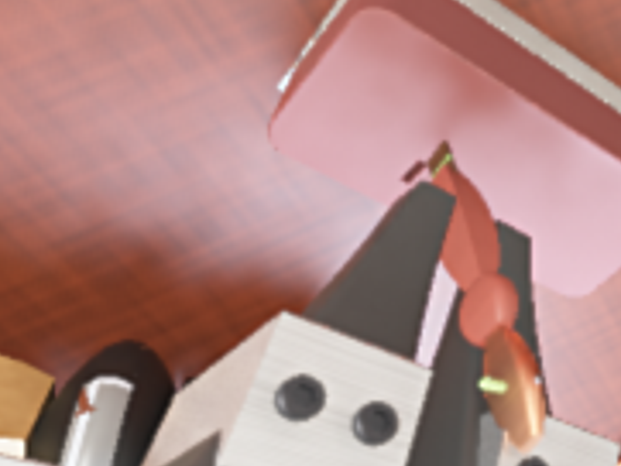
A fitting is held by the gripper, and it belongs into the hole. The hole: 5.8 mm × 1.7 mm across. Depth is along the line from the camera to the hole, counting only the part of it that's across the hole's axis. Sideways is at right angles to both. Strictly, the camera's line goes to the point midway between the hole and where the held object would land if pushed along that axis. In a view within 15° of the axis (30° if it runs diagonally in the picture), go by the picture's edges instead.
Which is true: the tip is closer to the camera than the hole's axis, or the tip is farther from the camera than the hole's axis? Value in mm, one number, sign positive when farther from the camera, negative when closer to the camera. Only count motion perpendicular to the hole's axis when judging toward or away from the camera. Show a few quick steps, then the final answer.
Tip at (437, 151), hole at (413, 172)
Gap along the axis ≈ 2.2 mm
Pushed straight in, it lands at (439, 143)
Its miss has a component of 33.5 px closer to the camera
Scale that way ≈ 4.47 px/mm
Offset = 33.5 / 4.47 = 7.5 mm
So: -7.5

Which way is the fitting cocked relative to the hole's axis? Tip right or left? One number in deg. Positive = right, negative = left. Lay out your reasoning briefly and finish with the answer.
Tip at (437, 151)
50 mm back along its center line: (508, 370)
If it were straight, that would be at (387, 404)
The difference has a component of 109.5 px right
At about 8.35 px/mm, that's 109.5 / 8.35 = 13.1 mm
Its rear end leans asin(13.1 / 50) = 15° that way, so its tip points left
So: -15

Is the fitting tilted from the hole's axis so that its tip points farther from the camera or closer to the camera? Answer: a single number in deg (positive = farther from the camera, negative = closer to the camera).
8
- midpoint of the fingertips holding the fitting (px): (465, 217)
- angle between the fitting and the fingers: 30°
